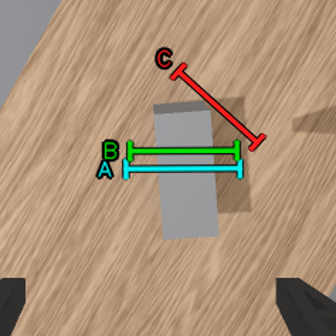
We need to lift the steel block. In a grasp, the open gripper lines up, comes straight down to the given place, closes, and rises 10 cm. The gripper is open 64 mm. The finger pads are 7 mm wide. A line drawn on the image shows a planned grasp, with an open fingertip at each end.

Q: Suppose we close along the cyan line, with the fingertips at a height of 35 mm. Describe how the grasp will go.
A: It's held firmly, and lifts cleanly.
